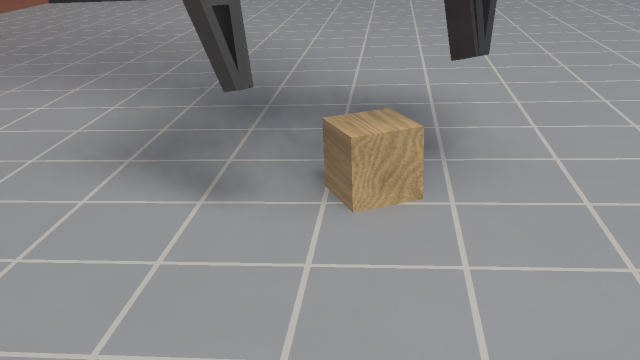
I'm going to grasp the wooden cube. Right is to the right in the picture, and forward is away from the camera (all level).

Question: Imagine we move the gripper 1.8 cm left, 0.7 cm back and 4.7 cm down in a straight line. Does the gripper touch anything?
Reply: Yes.
